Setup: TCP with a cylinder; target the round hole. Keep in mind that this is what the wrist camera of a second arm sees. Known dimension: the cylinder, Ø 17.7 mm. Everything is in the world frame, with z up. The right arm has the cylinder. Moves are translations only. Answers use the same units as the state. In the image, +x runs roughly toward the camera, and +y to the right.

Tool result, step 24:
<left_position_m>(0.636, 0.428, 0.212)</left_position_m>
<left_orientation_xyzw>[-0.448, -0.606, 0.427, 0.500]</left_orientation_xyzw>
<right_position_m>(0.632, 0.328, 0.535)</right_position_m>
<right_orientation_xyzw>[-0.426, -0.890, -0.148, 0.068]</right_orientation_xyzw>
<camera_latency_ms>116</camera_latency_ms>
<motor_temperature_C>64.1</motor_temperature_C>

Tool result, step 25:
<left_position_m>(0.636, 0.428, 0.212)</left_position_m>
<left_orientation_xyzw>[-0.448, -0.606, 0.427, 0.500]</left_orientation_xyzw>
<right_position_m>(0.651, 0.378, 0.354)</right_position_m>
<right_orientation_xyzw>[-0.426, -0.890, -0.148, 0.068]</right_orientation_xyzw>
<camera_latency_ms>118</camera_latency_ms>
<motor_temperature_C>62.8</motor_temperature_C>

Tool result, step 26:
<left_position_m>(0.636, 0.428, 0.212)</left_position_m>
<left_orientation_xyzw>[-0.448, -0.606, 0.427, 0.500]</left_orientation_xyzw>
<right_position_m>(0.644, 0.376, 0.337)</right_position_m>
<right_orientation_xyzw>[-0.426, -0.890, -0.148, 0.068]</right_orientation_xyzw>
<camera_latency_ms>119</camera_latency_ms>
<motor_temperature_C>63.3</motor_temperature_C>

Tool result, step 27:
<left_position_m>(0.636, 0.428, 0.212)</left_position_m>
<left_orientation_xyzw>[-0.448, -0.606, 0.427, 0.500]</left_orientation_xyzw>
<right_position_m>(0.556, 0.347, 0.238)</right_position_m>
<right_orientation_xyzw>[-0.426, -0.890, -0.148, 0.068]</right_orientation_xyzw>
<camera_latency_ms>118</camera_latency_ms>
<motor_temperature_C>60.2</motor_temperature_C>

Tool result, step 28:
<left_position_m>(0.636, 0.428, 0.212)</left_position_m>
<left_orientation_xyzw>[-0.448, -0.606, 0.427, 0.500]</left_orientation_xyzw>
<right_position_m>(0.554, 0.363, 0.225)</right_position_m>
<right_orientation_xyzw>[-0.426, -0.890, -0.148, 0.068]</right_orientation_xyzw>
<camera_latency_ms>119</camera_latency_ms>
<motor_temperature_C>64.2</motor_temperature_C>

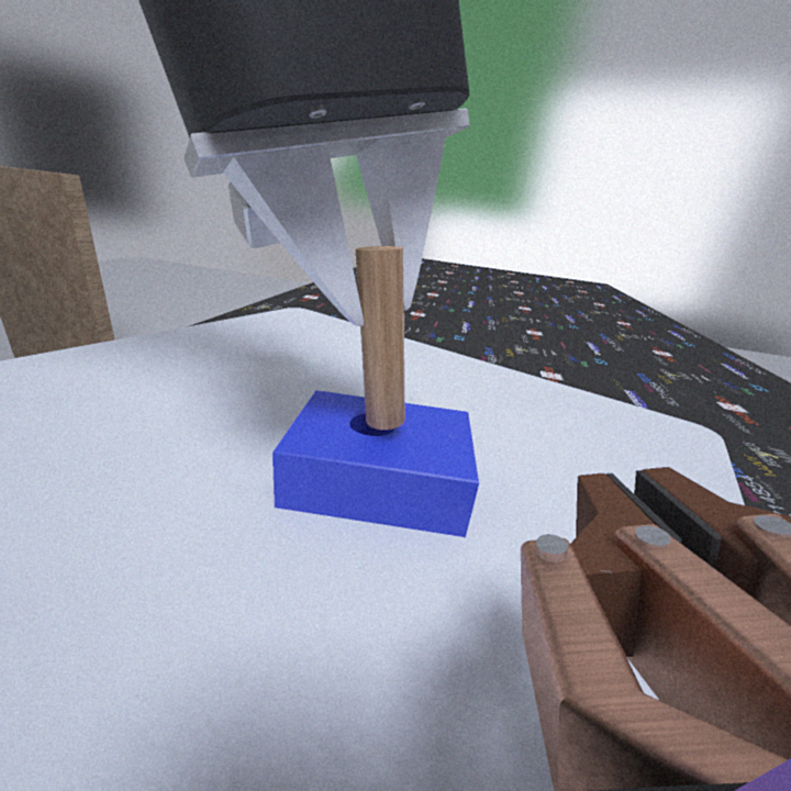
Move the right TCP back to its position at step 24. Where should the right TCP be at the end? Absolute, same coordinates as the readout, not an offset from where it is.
(0.632, 0.328, 0.535)
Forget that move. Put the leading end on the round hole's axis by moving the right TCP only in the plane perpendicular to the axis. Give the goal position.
(0.546, 0.356, 0.225)
